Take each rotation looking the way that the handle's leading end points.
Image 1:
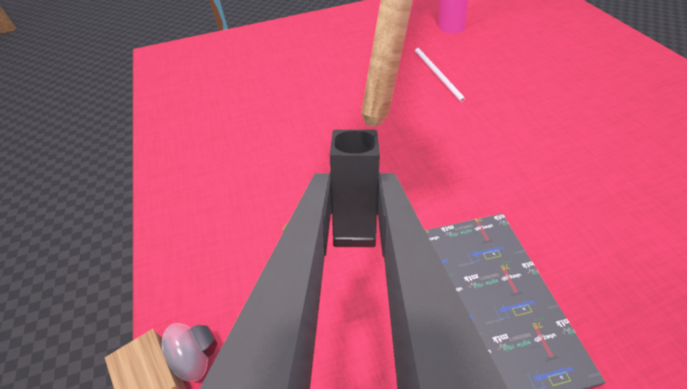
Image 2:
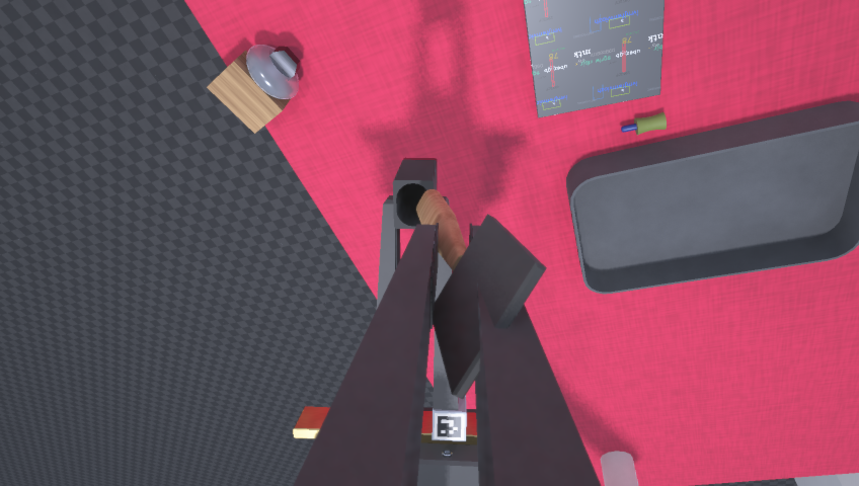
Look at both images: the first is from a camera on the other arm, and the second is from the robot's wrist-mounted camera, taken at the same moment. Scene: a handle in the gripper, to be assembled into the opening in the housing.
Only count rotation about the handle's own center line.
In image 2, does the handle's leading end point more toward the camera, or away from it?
away

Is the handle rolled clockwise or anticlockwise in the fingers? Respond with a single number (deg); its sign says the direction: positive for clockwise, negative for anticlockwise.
29
